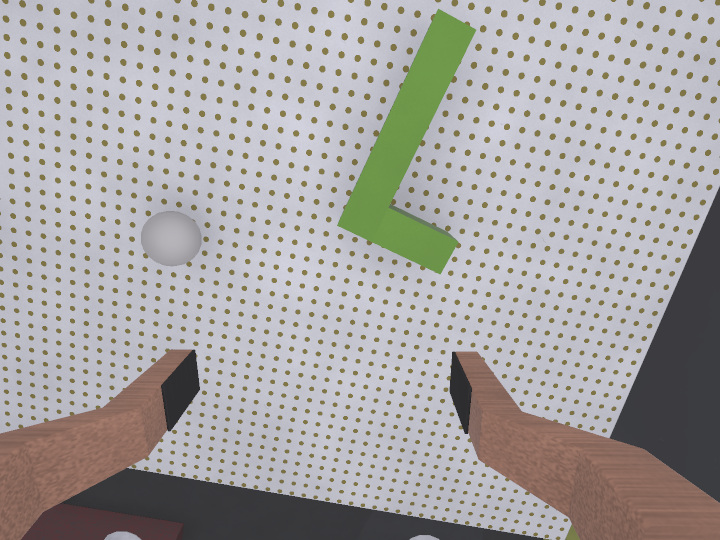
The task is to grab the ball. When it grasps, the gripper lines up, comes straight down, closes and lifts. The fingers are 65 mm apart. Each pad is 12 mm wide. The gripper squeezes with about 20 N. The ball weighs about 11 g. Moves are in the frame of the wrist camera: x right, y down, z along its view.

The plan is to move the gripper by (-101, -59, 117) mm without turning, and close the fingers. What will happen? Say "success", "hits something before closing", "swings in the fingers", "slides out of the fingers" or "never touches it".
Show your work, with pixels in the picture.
Open fingertips: (99, 208) and (217, 209)
Their height above the table: 31 mm
Way in: clear.
Between the pads: nothing. They close 6 mm short of it.
Answer: never touches it

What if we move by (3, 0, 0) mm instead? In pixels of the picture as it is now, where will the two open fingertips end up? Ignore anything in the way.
(210, 371) and (462, 373)

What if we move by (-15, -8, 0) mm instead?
(140, 337) and (393, 339)
